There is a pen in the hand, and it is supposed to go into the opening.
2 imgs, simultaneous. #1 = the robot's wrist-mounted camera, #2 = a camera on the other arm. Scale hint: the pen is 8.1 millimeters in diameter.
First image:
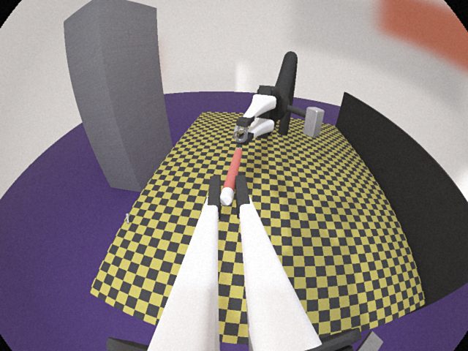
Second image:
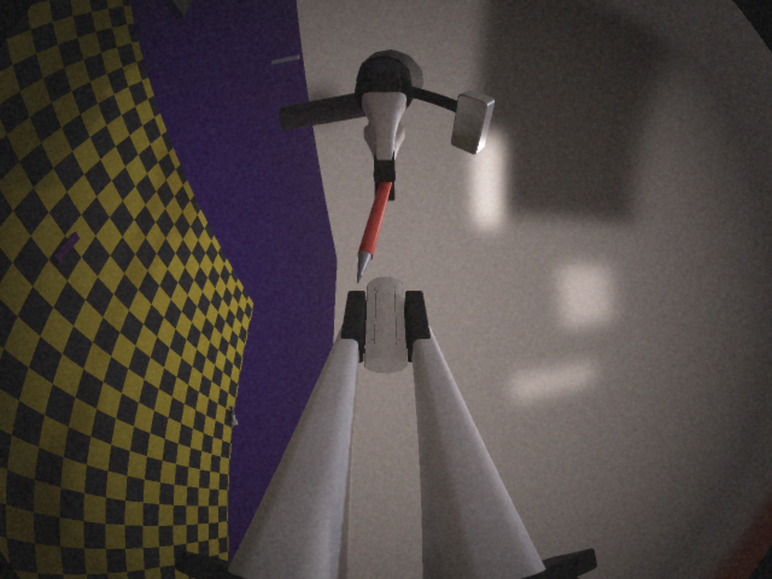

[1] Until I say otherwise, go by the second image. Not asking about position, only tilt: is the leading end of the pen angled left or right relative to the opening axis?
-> left
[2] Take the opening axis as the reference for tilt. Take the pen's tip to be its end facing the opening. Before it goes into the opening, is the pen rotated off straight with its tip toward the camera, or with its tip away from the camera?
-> It's rotated with its tip toward the camera.
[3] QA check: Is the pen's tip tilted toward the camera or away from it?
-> The tip is tilted 2° toward the camera.
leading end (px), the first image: (240, 147)
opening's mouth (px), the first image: (240, 136)
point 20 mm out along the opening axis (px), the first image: (239, 143)
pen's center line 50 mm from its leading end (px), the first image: (235, 163)
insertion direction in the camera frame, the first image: [0.08, -0.61, 0.79]
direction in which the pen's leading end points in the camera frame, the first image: [0.12, -0.48, 0.87]
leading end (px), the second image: (357, 283)
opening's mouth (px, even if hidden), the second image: (385, 287)
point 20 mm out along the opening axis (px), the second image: (385, 255)
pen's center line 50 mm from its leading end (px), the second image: (375, 218)
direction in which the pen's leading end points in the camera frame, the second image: [-0.15, 0.80, -0.58]
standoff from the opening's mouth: 0.3 cm
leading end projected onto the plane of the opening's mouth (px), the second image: (357, 287)
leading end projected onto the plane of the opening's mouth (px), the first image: (240, 146)
